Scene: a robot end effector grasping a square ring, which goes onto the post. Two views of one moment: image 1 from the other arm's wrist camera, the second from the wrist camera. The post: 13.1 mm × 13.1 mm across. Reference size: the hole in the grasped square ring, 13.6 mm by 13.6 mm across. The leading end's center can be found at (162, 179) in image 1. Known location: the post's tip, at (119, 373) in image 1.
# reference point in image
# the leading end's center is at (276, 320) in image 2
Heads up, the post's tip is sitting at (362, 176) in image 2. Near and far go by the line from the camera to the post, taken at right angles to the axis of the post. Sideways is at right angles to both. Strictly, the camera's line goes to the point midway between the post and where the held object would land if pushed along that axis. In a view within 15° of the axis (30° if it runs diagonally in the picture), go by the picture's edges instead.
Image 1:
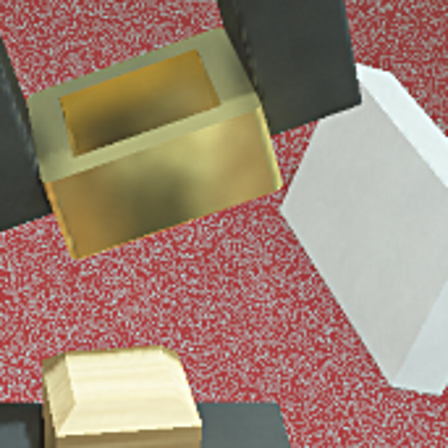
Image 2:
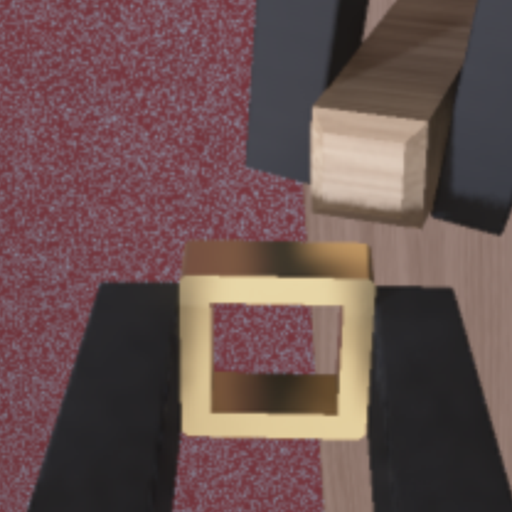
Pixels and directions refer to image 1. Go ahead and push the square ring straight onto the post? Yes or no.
No. Swing the square ring's tail end 18 degrees to the right and 4 degrees further from the camera, pivoting on its leading end. Move the square ring 4 mm to the left and 13 mm nearer to the camera. Then slide it straight on.
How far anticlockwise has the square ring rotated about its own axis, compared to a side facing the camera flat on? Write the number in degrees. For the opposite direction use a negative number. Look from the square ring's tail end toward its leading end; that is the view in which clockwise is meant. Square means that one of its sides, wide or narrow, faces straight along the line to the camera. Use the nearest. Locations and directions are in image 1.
0
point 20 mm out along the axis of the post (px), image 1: (120, 167)
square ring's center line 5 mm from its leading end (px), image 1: (146, 131)
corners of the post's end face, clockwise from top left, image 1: (64, 351), (160, 345), (176, 396), (75, 403)
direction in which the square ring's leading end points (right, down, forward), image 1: [0.30, 0.74, 0.59]
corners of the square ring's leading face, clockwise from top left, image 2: (184, 238), (372, 242), (361, 397), (186, 394)
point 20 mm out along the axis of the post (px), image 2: (308, 260)
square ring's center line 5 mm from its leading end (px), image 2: (275, 344)
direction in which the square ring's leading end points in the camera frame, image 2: [0.02, -0.55, 0.83]
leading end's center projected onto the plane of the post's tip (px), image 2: (312, 263)
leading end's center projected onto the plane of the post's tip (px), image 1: (159, 306)
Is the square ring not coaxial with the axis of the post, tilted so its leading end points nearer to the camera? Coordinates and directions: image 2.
no
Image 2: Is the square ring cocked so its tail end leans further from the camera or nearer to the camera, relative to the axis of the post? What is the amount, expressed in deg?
nearer, 9 degrees
